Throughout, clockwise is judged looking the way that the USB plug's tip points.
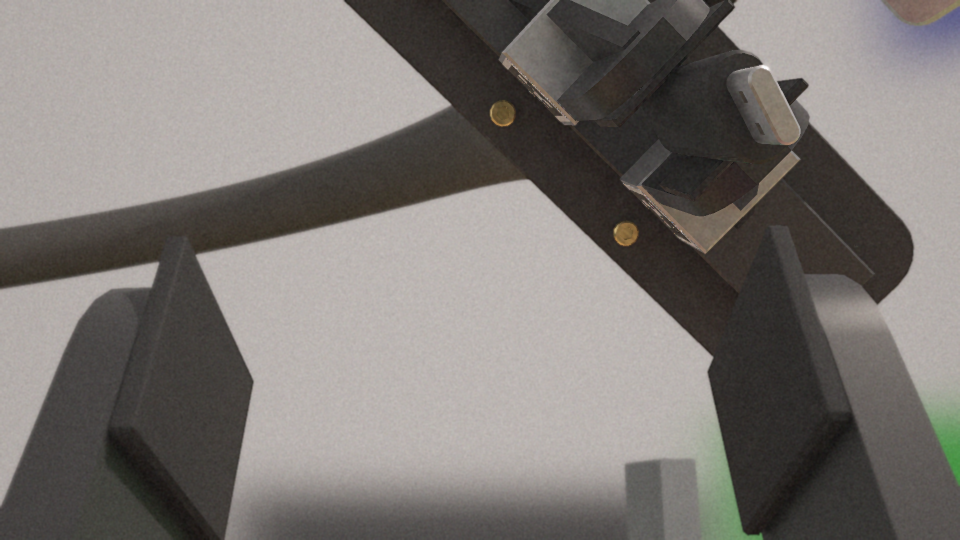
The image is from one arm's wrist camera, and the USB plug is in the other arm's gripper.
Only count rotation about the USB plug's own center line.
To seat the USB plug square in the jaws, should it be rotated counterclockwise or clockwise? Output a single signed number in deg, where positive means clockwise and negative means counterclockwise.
15.9
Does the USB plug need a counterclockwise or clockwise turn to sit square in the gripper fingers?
Clockwise
